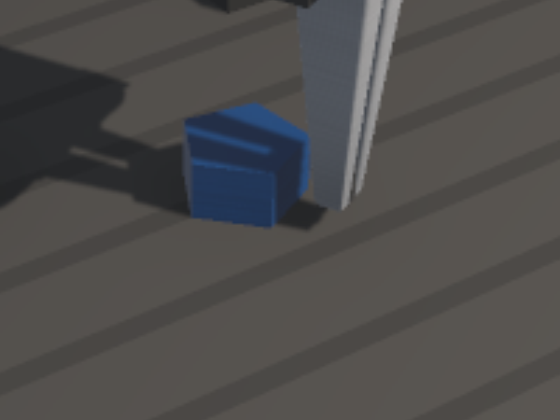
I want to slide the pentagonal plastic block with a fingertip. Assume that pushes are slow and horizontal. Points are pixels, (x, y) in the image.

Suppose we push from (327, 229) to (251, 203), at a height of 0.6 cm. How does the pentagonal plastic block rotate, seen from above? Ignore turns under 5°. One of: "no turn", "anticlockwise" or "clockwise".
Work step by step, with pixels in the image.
In the image, it goes mostly left.
The center of mass is at (242, 165). Projected to the push's height, it's at (241, 177).
The push's line passes below the center of mass.
Pushing left, below the center of mass, turns it clockwise.
Answer: clockwise
